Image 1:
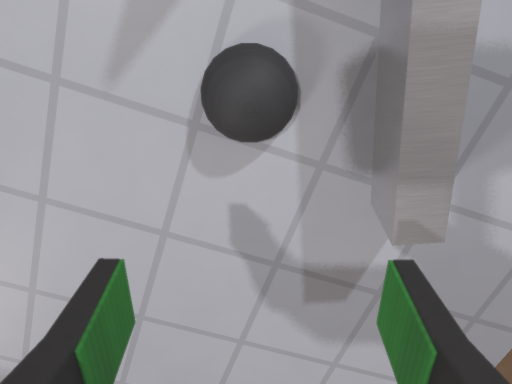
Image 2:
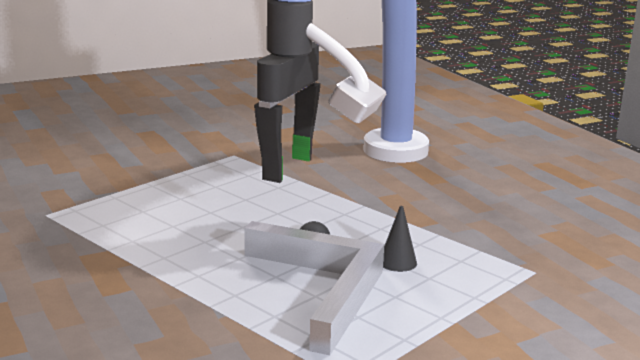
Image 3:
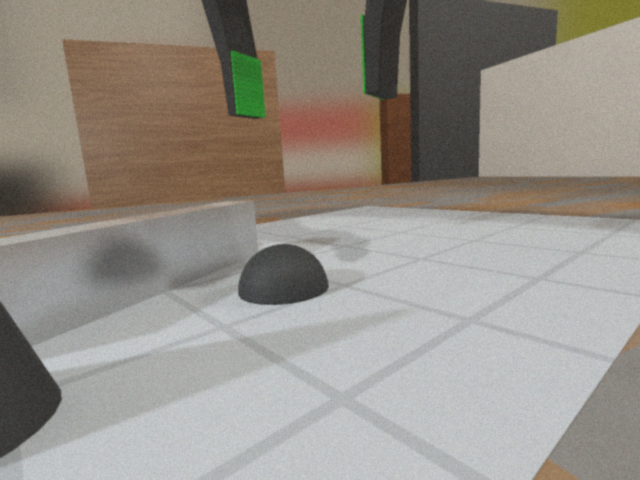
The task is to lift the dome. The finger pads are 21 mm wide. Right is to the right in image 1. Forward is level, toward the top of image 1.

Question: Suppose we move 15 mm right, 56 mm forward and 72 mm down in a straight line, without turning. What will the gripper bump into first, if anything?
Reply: The L-shaped solid steel part
